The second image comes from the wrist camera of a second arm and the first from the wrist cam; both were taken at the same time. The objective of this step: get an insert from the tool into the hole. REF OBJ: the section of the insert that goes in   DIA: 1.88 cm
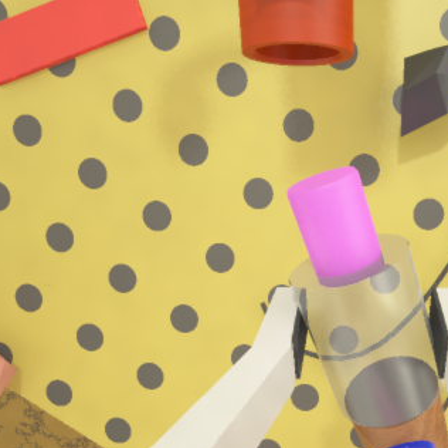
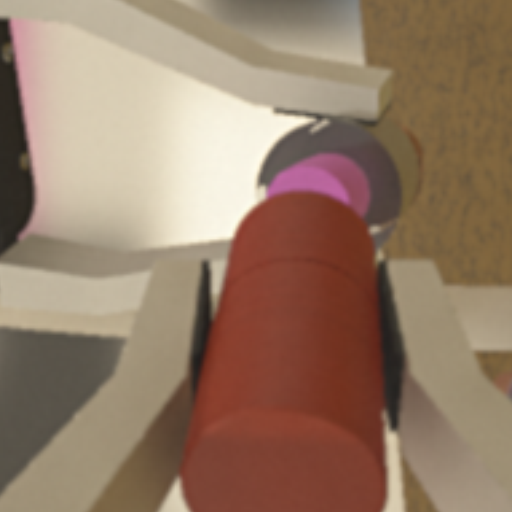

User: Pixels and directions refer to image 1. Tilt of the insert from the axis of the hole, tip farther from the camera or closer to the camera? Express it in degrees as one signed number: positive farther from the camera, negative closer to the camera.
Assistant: -9
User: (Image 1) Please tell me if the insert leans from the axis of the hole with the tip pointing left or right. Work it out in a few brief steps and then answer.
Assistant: Tip at [321, 179]
50 mm back along its center line: [375, 344]
If it were straight, that would be at [325, 364]
The difference has a component of 52.4 px right
At about 3.44 px/mm, that's 52.4 / 3.44 = 15.2 mm
Its rear end leans asin(15.2 / 50) = 18° that way, so its tip points left
Answer: Left
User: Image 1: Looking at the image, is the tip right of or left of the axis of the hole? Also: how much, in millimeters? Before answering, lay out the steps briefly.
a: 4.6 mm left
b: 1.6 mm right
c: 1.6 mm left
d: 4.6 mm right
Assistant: Tip at [321, 179], hole at [298, 55]
Gap along the axis ≈ 27.4 mm
Pushed straight in, it lands at [318, 55]
Its miss has a component of 20.1 px right
Scale that way ≈ 4.35 px/mm
Offset = 20.1 / 4.35 = 4.6 mm
Answer: d
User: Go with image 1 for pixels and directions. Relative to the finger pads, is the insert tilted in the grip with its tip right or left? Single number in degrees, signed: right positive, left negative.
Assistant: -17
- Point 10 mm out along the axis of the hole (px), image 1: [299, 102]
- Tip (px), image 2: [307, 210]
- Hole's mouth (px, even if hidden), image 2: [302, 256]
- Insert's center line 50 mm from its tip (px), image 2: [346, 181]
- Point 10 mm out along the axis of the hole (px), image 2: [304, 229]
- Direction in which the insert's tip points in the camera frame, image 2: [-0.24, 0.25, -0.94]
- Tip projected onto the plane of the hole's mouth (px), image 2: [301, 279]
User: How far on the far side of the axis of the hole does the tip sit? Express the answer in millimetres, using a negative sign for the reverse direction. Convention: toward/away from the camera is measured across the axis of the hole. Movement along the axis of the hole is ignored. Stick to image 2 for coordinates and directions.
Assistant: 4.6
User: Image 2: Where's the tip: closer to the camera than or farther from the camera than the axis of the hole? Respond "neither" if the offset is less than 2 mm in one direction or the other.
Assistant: Farther
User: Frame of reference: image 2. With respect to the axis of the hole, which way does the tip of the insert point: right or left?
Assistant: Left
